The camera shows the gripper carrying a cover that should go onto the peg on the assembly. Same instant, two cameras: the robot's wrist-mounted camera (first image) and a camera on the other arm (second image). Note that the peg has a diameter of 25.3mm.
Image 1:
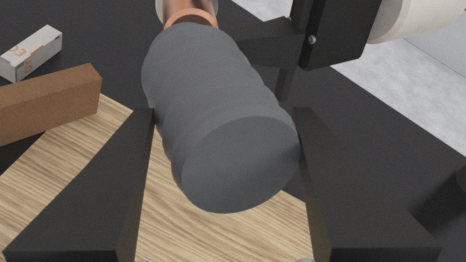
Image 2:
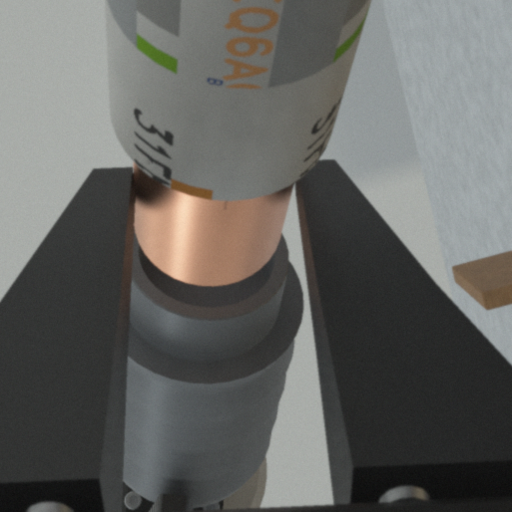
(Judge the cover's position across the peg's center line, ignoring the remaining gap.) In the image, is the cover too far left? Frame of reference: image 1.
Yes
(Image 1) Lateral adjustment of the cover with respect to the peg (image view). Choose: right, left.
Right
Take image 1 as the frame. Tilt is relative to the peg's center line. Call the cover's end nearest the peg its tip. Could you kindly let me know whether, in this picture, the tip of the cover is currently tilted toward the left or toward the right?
The tip is tilted toward the left.
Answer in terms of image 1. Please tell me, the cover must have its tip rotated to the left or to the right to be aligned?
To the right.
